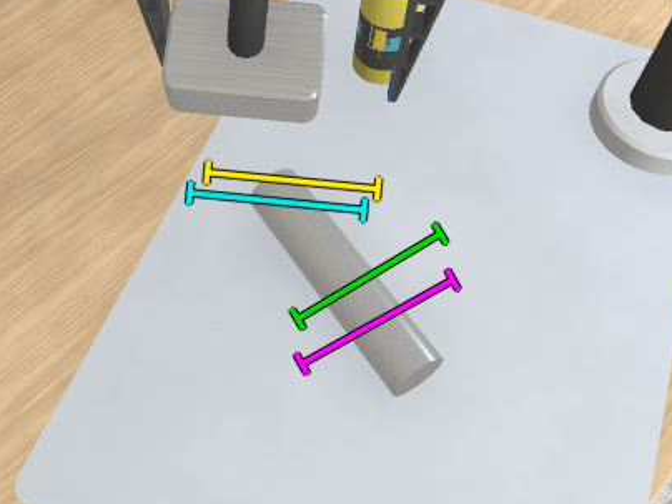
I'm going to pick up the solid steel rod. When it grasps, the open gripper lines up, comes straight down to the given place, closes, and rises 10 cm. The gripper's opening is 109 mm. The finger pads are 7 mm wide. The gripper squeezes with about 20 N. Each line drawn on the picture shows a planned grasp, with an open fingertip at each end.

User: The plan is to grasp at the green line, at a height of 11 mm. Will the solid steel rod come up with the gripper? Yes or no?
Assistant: Yes
